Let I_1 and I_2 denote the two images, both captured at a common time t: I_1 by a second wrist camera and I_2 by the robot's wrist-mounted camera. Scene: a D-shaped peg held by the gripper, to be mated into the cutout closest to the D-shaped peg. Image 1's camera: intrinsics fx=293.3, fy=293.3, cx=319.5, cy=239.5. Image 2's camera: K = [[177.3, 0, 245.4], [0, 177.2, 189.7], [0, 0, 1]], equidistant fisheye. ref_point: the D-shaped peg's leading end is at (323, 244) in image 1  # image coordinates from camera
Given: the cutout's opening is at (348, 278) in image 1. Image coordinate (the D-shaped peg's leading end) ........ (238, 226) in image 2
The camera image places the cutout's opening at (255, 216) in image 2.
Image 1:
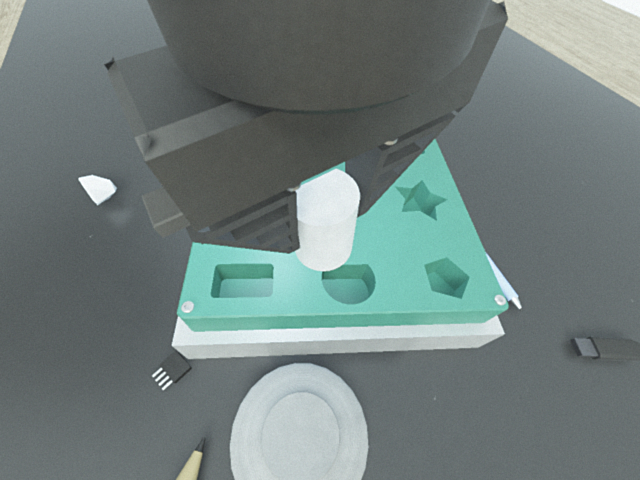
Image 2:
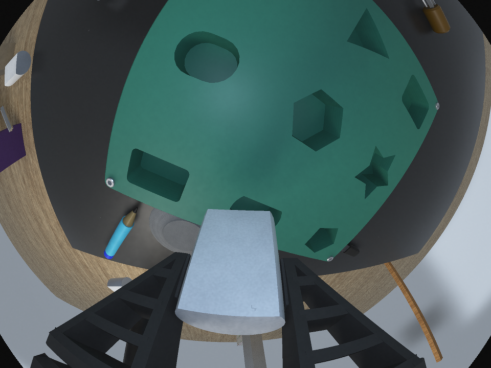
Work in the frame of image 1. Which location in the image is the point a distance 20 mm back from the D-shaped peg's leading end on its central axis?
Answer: (322, 223)
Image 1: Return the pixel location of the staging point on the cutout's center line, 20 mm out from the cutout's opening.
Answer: (354, 261)
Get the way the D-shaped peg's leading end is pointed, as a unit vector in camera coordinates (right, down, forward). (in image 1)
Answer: [0.02, 0.50, 0.86]
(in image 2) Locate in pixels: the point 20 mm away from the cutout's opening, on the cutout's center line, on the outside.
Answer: (260, 241)
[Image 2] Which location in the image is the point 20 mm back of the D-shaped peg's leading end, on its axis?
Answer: (234, 265)
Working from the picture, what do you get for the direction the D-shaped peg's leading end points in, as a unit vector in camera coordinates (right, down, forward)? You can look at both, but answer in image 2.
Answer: [0.04, -0.52, 0.85]
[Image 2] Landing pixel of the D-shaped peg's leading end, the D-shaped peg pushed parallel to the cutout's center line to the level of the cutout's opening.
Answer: (236, 195)
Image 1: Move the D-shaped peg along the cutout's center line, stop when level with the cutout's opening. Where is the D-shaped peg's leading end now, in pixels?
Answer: (319, 267)
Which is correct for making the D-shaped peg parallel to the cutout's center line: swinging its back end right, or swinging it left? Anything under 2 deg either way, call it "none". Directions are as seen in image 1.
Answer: Right
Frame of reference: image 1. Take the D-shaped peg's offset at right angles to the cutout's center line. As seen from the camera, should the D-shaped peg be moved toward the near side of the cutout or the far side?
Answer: near
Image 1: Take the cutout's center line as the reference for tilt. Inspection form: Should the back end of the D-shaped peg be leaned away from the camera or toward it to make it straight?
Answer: The back end should be leaned 6° away from the camera.
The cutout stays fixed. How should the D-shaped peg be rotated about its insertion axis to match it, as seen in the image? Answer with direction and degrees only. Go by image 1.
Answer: clockwise 28 degrees
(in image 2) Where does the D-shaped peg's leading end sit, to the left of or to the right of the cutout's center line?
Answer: Left
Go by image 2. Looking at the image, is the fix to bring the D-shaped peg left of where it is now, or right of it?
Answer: The fix is to bring it right.
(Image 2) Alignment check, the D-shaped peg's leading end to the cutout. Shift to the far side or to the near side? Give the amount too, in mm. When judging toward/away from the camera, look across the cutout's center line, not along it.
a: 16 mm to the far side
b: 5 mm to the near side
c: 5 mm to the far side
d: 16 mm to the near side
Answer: a
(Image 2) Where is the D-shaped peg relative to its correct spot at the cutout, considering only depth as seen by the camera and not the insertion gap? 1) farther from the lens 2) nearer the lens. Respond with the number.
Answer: 2
